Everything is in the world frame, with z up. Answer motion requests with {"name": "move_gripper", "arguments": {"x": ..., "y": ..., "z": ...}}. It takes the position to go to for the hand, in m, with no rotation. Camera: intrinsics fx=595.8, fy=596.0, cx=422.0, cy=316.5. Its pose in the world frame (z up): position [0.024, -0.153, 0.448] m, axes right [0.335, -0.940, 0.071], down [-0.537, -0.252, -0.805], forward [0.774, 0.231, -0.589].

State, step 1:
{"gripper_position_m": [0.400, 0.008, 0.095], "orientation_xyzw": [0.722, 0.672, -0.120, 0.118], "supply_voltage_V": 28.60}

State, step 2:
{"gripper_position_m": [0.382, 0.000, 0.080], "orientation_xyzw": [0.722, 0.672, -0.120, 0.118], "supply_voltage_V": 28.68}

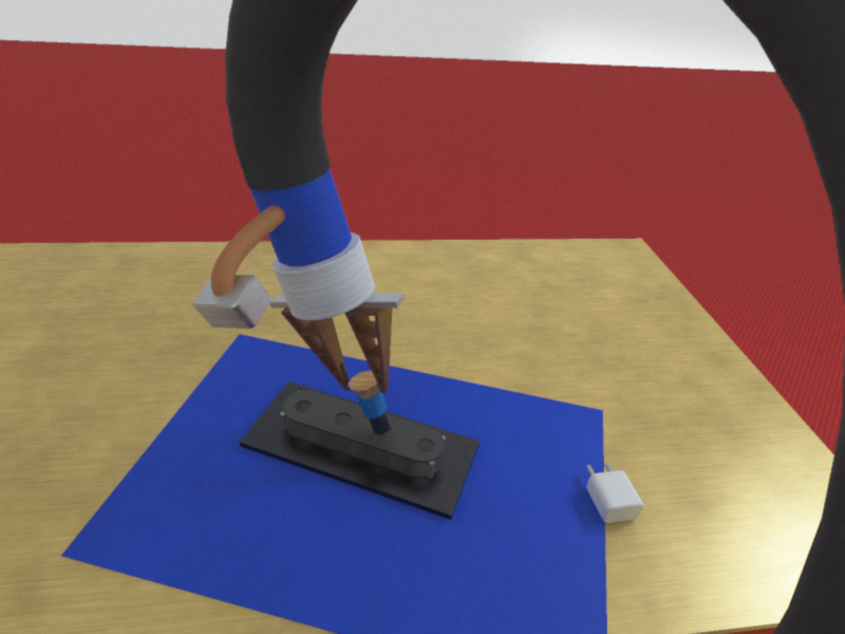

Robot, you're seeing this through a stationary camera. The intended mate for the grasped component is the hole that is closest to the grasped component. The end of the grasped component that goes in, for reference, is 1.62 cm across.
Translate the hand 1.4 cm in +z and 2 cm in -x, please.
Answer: {"name": "move_gripper", "arguments": {"x": 0.362, "y": 0.000, "z": 0.094}}
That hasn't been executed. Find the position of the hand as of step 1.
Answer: [0.400, 0.008, 0.095]
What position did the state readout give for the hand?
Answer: [0.382, 0.000, 0.080]
